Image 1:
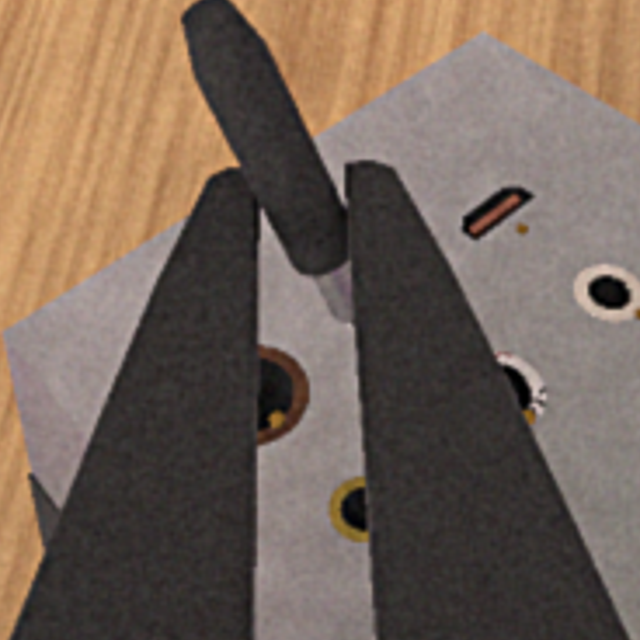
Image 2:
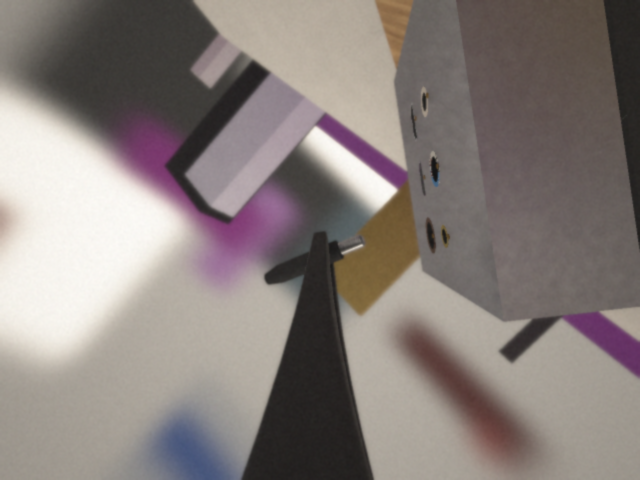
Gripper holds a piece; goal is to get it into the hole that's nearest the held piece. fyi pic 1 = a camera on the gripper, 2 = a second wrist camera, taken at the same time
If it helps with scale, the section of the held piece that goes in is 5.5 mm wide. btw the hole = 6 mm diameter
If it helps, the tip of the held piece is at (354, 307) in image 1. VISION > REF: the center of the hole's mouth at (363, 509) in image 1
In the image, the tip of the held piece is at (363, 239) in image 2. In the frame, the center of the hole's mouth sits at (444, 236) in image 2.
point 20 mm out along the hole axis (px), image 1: (361, 404)
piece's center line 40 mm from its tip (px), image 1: (231, 63)
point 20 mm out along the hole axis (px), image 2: (391, 244)
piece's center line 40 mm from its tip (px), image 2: (281, 273)
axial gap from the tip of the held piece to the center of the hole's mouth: 30.2 mm
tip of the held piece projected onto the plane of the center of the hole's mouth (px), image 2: (440, 227)
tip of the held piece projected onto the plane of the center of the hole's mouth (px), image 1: (357, 469)
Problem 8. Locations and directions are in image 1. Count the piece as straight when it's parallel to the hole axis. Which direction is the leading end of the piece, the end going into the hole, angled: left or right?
right
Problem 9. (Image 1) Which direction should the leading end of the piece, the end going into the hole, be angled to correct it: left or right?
left
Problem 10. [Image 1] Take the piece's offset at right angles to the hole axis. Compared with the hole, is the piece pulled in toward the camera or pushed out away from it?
Pushed out
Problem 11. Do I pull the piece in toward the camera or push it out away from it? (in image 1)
Pull it in toward the camera, 5.6 mm.
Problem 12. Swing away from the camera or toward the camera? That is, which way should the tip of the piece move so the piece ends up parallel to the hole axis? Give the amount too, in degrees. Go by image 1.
toward, 1.0°
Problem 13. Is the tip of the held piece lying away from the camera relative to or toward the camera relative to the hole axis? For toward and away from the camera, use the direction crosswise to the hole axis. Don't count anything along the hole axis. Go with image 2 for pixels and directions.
away
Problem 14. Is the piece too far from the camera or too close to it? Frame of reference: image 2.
Too far from the camera, by 4.4 mm.
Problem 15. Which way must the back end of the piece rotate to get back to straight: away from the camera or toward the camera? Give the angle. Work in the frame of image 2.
Toward the camera, 12.2°
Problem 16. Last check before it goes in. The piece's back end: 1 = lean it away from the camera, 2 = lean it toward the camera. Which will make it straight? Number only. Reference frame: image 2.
2
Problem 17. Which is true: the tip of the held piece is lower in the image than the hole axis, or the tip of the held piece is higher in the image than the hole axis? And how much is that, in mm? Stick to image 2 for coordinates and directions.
higher, 3.4 mm
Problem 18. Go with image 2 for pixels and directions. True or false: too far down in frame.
False
